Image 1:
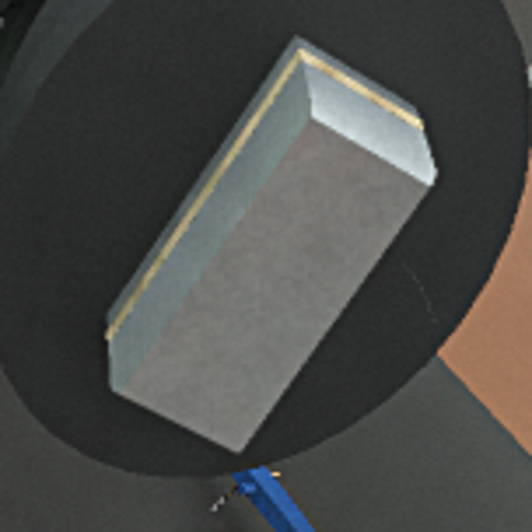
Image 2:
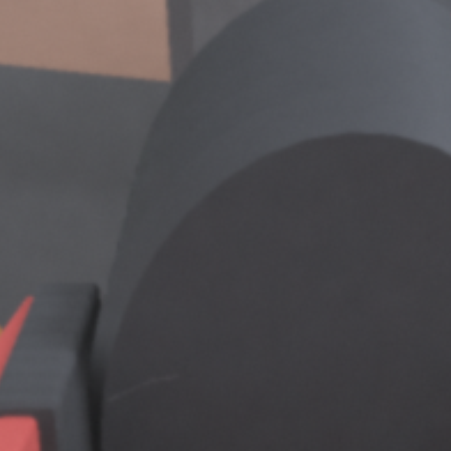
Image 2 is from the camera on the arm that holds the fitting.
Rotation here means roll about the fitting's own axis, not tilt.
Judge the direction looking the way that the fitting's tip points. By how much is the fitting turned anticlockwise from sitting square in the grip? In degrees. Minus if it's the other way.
-11
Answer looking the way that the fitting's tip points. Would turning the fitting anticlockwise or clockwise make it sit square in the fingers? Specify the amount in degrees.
11 deg anticlockwise
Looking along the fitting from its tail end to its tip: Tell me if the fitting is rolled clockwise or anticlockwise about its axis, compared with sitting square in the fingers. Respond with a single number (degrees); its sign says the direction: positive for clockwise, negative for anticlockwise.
11
